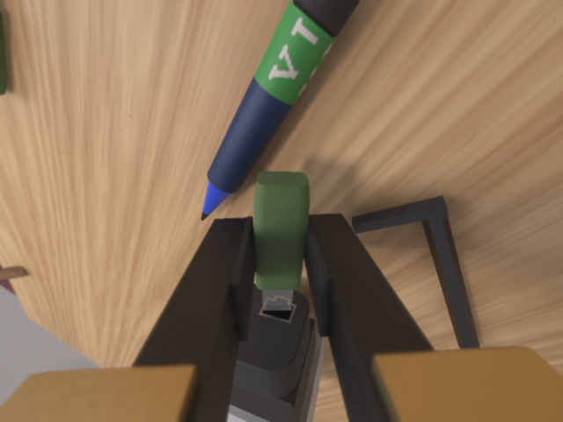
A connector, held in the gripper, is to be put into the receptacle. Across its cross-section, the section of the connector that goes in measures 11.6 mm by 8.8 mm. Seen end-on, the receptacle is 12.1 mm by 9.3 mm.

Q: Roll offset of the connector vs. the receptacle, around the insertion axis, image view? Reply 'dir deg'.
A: ccw 22
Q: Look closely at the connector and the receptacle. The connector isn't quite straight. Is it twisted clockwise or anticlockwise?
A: anticlockwise
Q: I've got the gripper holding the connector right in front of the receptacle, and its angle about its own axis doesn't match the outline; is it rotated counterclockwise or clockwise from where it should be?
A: It's rotated 22° counterclockwise from where it should be.
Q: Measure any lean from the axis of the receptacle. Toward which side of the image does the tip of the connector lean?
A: Left
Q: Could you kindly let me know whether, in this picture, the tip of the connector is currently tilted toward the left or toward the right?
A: The tip is tilted toward the left.
